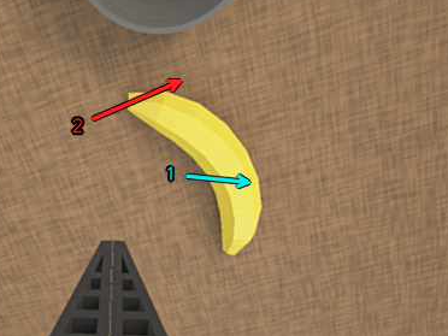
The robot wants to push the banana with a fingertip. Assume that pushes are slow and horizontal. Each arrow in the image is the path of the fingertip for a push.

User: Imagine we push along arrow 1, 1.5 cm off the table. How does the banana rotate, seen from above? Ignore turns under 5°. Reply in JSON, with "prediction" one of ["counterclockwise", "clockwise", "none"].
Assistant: {"prediction": "counterclockwise"}

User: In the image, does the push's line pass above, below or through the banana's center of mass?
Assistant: Below it

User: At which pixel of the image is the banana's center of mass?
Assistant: [215, 167]

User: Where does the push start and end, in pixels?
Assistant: From [187, 176] to [248, 182]
